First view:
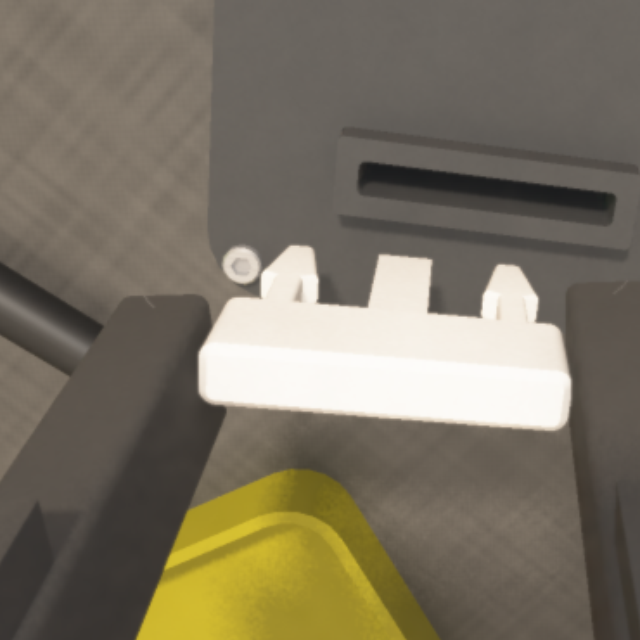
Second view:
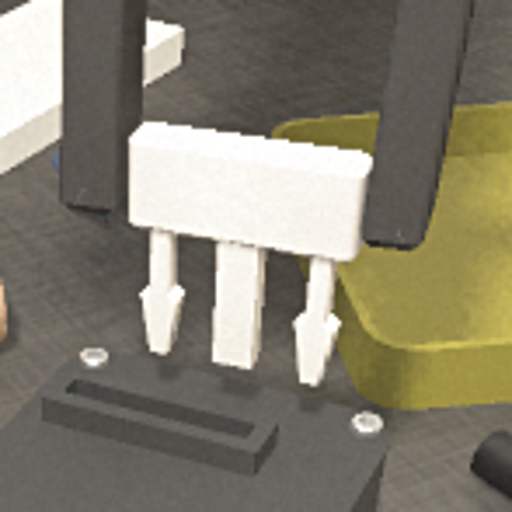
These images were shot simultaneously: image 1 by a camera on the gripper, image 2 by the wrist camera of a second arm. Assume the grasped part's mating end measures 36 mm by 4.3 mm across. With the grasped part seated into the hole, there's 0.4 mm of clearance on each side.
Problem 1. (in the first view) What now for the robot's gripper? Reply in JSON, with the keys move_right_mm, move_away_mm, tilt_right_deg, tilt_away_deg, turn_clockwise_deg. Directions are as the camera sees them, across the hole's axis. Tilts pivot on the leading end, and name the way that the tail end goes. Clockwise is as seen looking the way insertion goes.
{"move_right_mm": 10.5, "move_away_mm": -10.3, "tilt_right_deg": -1, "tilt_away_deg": 2, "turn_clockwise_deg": 1}
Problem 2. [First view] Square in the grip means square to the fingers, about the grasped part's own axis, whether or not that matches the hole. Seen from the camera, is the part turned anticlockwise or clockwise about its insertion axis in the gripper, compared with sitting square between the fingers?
Clockwise
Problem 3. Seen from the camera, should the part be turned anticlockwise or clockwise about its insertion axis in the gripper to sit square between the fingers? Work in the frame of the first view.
Anticlockwise
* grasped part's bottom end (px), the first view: (404, 270)
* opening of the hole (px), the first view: (487, 194)
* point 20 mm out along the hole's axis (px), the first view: (487, 241)
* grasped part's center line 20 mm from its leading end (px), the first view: (396, 323)
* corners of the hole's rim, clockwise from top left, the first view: (359, 160), (617, 193), (611, 227), (356, 195)
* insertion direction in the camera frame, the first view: [-0.04, -0.40, 0.91]
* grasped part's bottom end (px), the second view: (235, 361)
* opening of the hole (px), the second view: (157, 407)
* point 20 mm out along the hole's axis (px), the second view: (162, 307)
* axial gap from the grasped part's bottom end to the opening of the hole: 6.4 mm
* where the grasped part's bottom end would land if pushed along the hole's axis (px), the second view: (232, 391)
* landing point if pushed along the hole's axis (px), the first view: (407, 254)
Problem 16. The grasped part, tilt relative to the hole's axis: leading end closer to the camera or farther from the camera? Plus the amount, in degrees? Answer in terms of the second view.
1.4° farther
